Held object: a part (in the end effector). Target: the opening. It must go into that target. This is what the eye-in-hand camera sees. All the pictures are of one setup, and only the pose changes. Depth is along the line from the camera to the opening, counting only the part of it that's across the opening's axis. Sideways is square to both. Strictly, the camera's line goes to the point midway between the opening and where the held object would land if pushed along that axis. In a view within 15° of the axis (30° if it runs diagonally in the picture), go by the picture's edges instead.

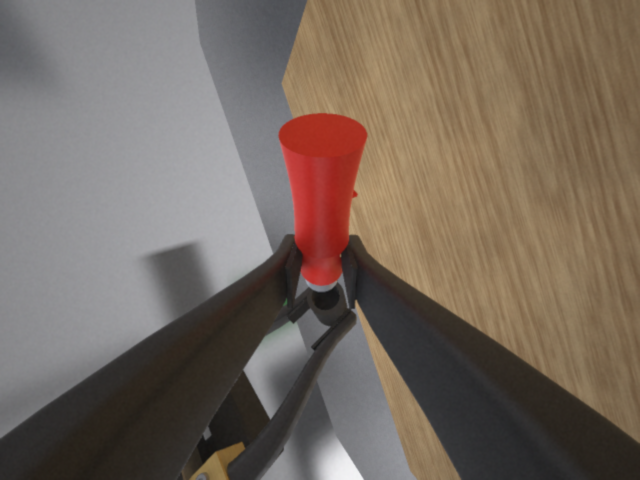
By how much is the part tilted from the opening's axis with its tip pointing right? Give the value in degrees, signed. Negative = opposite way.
-10
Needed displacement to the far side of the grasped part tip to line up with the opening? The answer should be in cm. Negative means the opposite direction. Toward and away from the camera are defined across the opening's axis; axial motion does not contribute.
0.2
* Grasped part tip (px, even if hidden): [321, 276]
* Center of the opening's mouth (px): [325, 295]
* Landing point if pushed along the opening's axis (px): [330, 298]

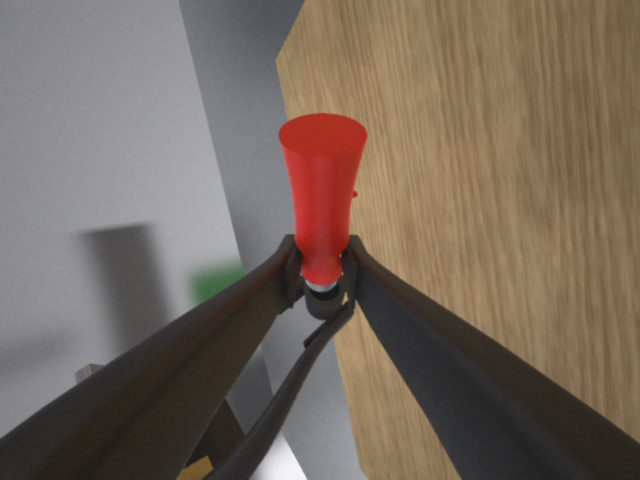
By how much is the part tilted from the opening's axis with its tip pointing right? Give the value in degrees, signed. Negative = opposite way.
1
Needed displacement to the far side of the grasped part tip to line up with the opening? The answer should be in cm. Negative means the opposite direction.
0.1
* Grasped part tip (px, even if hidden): [321, 276]
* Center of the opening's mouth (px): [324, 285]
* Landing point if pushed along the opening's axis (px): [321, 286]

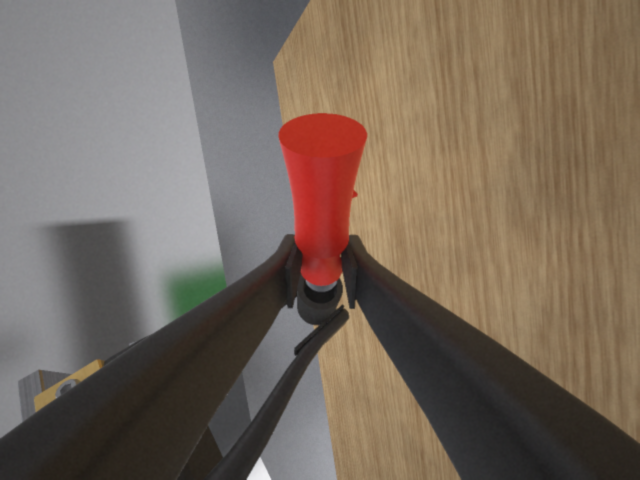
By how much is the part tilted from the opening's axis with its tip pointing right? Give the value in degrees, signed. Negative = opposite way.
5
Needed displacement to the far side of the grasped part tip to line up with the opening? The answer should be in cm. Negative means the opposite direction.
-0.3
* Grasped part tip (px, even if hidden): [321, 276]
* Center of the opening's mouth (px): [320, 286]
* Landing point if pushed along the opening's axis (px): [320, 281]

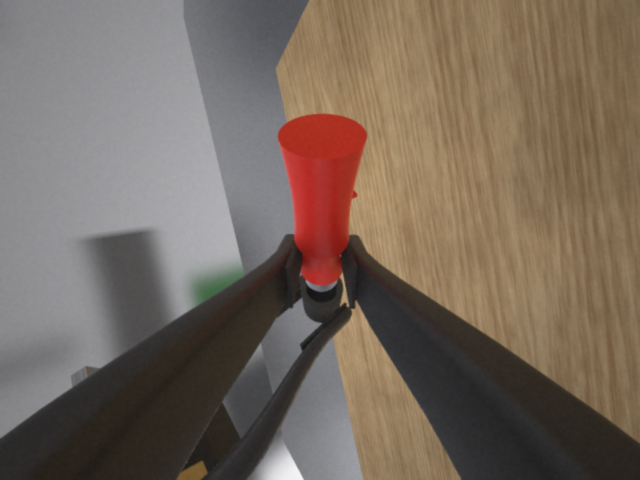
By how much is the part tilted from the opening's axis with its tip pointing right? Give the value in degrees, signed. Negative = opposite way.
0
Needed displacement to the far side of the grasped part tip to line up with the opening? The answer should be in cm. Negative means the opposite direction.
0.0
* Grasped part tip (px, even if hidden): [321, 276]
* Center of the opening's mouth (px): [321, 286]
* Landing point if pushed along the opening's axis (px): [321, 286]

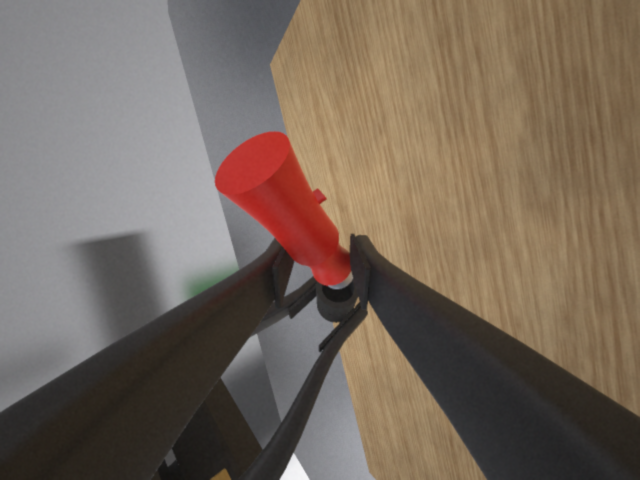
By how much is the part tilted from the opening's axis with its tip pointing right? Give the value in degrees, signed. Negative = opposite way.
19
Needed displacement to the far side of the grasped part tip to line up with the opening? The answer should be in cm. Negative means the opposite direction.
-0.2
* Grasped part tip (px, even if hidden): [338, 273]
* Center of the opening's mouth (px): [337, 286]
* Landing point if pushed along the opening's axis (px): [337, 282]

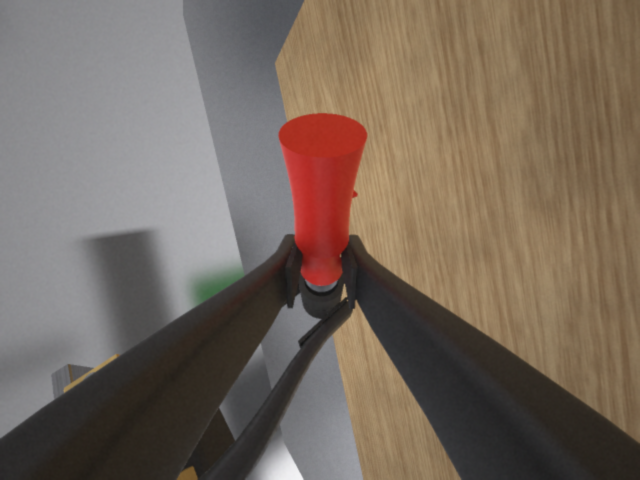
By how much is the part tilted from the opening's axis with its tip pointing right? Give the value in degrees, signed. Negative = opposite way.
0
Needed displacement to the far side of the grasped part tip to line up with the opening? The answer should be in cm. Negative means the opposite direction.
0.0
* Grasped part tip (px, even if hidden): [321, 276]
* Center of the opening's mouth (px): [321, 279]
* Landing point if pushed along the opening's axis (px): [321, 279]
